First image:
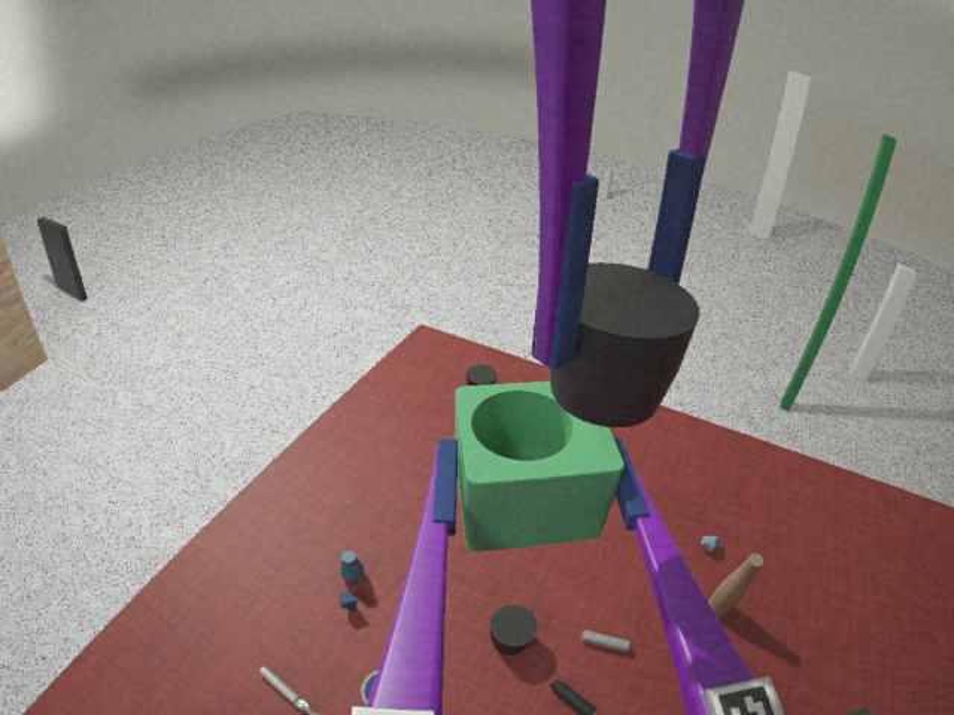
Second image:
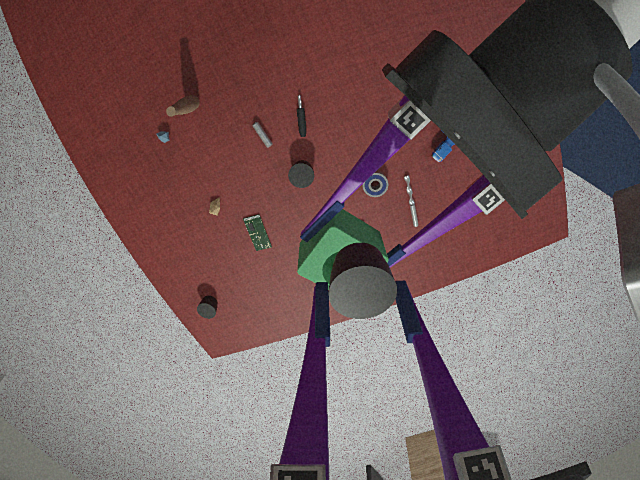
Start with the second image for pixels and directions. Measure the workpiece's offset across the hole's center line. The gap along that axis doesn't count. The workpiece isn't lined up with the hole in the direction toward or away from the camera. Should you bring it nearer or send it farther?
Farther

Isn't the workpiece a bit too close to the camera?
Yes

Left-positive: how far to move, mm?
8 mm

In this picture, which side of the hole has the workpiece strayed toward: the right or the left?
It has strayed toward the right.
